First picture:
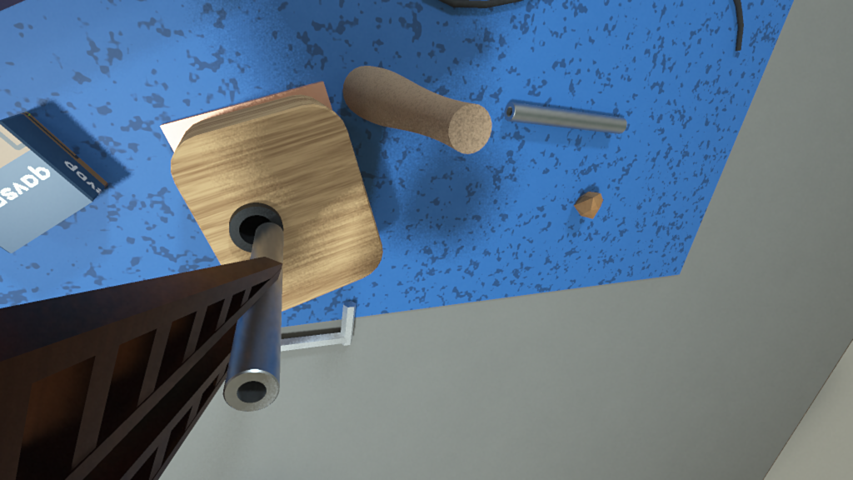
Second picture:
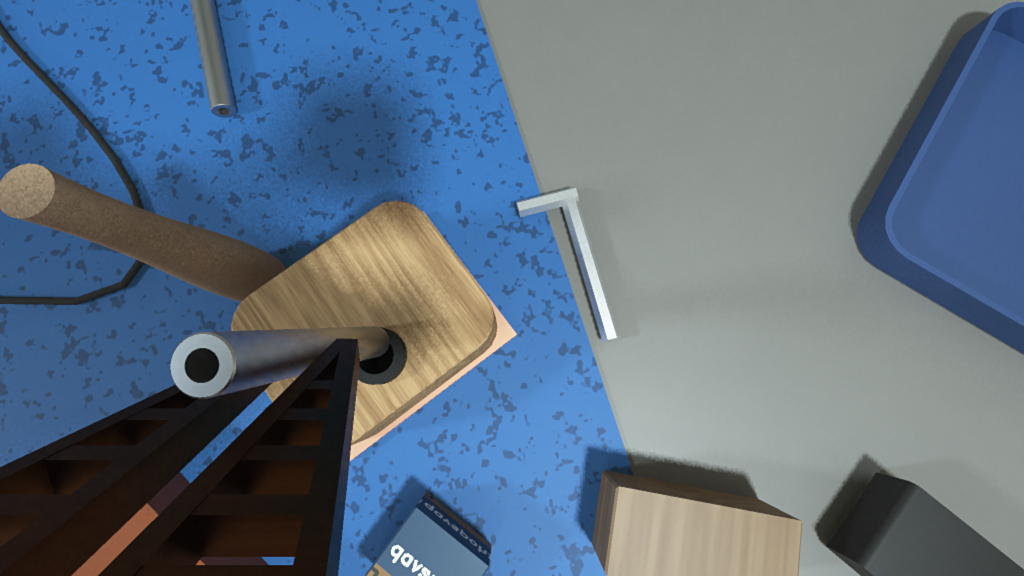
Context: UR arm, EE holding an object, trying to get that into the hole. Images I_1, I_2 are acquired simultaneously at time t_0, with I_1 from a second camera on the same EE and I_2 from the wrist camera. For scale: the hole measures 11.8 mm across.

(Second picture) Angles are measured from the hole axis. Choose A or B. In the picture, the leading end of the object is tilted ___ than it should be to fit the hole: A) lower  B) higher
B

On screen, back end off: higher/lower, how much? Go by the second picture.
Lower, 6°

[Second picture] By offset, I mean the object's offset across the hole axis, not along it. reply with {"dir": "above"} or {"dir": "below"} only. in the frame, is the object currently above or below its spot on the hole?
{"dir": "above"}

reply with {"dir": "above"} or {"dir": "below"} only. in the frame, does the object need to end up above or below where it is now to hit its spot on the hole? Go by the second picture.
{"dir": "below"}

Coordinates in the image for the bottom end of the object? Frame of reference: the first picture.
[269, 235]

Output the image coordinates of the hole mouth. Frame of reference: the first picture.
[256, 230]

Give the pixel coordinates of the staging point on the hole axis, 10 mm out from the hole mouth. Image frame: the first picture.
[258, 241]

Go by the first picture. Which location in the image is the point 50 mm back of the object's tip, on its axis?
[261, 304]

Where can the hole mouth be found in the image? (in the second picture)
[375, 355]

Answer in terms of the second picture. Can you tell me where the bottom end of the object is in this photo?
[374, 341]

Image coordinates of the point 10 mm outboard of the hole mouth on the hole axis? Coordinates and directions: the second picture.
[365, 354]

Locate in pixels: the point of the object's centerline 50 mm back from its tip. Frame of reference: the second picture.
[301, 351]

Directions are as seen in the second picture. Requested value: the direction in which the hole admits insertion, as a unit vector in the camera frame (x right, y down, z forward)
[0.00, 0.17, 0.98]

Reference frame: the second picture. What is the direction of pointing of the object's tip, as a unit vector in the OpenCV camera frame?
[0.01, 0.06, 1.00]

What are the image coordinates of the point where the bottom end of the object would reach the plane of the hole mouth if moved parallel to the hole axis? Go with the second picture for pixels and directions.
[375, 342]

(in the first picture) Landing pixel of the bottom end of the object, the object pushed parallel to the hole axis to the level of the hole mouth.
[269, 232]

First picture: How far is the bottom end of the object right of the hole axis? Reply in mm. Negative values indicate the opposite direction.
4

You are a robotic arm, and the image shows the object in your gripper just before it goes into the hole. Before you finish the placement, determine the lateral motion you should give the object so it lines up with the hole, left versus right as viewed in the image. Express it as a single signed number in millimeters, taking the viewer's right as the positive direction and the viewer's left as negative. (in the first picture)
-4 mm
